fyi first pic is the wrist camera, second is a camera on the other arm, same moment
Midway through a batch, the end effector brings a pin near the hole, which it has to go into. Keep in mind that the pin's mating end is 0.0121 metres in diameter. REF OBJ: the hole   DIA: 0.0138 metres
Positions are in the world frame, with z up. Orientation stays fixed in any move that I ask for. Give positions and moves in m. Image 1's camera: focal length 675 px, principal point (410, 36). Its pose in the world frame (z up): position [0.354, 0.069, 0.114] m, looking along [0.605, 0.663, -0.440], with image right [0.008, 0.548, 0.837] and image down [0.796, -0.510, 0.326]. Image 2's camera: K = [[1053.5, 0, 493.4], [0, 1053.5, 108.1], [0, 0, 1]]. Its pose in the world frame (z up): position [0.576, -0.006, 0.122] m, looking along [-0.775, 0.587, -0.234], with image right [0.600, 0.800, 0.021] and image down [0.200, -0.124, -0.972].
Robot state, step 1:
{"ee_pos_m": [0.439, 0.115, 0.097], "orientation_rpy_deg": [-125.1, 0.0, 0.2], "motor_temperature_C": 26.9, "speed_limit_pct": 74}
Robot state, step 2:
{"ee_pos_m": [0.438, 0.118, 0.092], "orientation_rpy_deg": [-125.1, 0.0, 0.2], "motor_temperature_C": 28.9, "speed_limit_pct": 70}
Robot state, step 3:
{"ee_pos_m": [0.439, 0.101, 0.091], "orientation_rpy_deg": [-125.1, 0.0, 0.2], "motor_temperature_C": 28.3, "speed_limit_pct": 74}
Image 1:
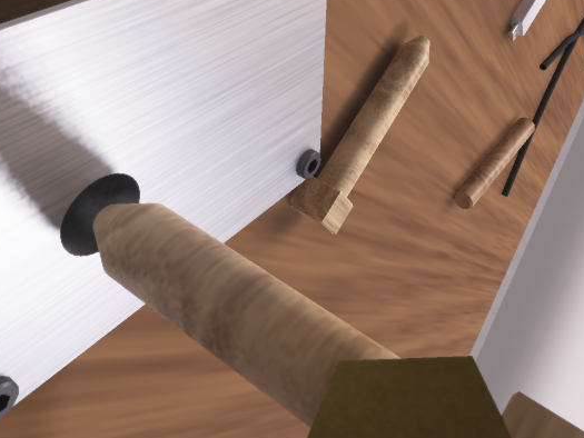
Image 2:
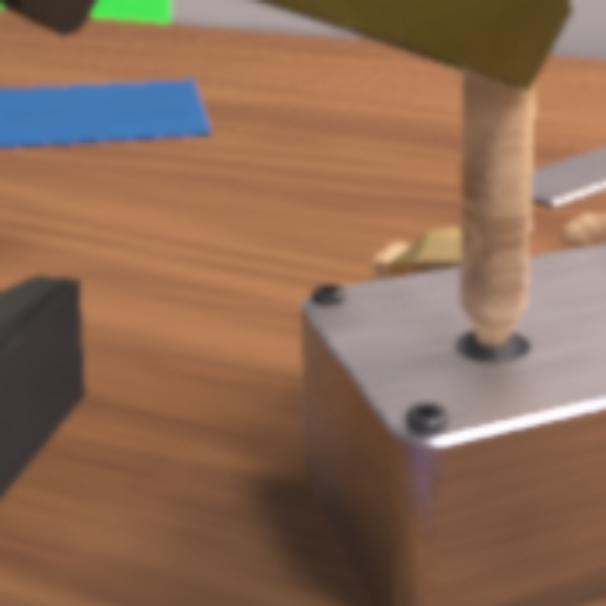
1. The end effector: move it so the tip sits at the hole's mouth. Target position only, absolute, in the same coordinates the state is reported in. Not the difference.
[0.439, 0.101, 0.090]

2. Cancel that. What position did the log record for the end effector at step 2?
[0.438, 0.118, 0.092]

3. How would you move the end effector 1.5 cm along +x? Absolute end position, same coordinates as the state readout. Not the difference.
[0.454, 0.101, 0.091]
